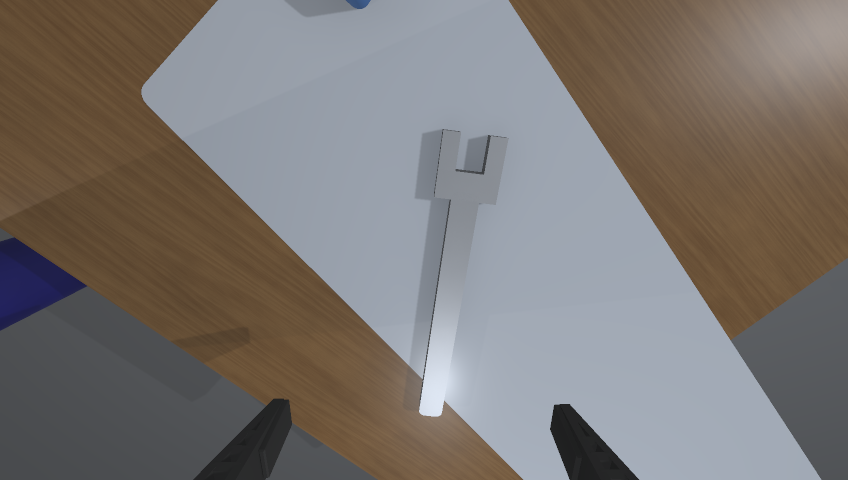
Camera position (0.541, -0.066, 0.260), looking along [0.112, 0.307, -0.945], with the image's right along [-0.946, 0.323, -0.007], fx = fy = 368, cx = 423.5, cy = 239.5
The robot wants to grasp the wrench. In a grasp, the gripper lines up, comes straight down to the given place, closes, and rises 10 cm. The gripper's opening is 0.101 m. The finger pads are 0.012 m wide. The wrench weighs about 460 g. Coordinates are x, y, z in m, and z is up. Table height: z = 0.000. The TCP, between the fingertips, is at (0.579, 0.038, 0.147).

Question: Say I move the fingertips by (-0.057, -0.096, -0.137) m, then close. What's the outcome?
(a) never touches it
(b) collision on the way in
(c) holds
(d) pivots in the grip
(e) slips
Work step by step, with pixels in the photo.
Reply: Open fingertips: (381, 113) and (538, 115)
Their height above the table: 0.010 m
Way in: clear.
Between the pads: nothing. They close 0.003 m to the side of it.
Answer: a
